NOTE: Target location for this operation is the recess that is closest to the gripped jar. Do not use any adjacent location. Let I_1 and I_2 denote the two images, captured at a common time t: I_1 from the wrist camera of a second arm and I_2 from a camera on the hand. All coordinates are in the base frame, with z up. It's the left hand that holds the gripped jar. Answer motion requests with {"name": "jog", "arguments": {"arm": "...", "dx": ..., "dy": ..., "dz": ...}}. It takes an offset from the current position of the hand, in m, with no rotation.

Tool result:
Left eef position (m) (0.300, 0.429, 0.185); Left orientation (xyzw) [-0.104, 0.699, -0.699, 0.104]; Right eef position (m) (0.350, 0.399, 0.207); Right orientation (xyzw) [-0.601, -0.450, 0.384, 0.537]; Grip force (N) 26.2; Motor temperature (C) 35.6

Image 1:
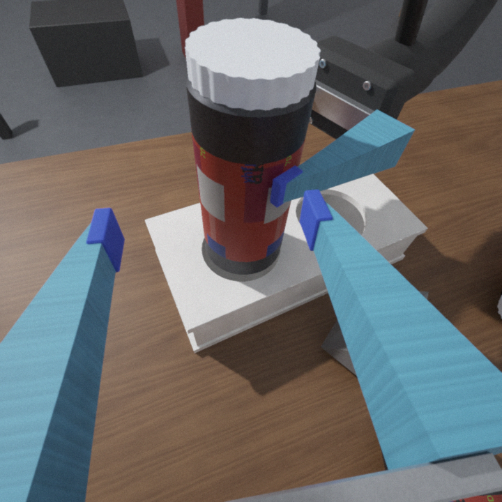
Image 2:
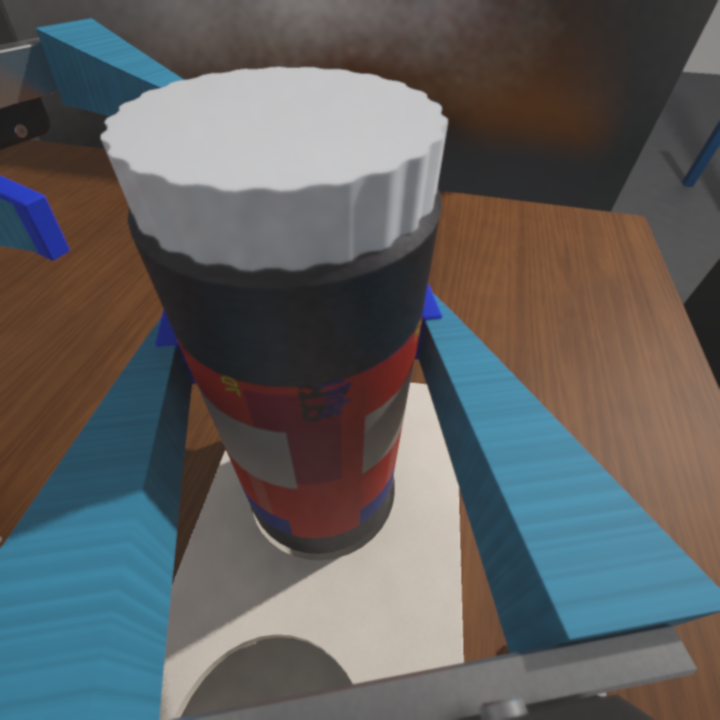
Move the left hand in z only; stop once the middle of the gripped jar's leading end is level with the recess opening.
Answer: {"name": "jog", "arguments": {"arm": "left", "dx": 0.000, "dy": 0.000, "dz": -0.004}}
